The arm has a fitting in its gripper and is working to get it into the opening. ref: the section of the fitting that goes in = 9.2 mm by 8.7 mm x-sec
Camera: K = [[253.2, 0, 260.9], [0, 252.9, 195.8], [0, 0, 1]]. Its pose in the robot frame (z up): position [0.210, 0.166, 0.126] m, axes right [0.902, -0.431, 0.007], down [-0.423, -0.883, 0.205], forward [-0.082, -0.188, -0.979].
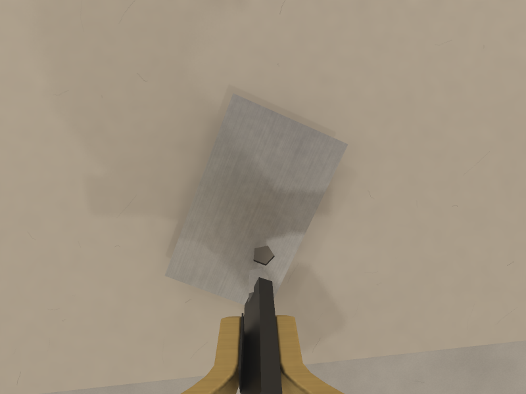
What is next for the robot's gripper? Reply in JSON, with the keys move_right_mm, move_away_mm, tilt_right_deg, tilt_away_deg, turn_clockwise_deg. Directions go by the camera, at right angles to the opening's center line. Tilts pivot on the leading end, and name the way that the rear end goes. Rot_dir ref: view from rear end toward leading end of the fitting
{"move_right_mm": 2.7, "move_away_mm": -5.6, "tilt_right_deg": -1, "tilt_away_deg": -11, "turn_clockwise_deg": 0}
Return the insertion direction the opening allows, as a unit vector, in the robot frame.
[0.00, 0.00, -1.00]
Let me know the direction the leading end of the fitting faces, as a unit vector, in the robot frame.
[0.07, 0.18, -0.98]
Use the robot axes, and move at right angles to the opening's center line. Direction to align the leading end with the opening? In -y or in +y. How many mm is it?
4 mm +y
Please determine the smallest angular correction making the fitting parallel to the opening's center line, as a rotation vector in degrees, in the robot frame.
[-10, 4, 0]
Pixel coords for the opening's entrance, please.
[263, 255]
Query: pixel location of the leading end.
[257, 275]
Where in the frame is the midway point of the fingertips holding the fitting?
[258, 323]
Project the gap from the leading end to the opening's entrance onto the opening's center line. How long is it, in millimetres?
9 mm
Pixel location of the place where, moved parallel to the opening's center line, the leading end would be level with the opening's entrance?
[257, 266]
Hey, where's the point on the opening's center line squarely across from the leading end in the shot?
[263, 263]
